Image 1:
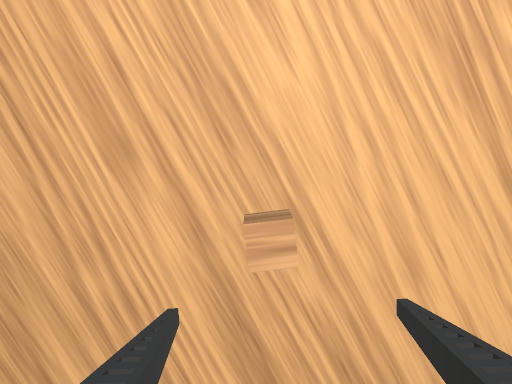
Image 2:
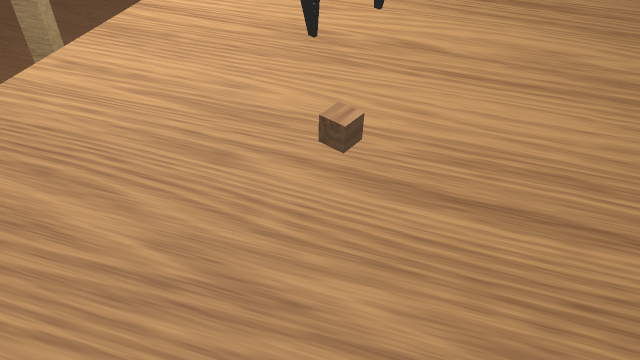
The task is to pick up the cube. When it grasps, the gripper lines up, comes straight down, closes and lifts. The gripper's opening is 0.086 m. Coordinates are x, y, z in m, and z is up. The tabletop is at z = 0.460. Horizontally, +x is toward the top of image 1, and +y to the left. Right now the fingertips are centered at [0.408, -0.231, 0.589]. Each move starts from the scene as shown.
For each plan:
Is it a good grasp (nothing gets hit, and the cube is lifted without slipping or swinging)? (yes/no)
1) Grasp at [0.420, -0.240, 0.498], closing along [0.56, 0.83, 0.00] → no
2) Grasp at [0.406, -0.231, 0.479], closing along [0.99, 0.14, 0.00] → yes
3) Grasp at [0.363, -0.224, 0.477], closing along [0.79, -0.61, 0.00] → no
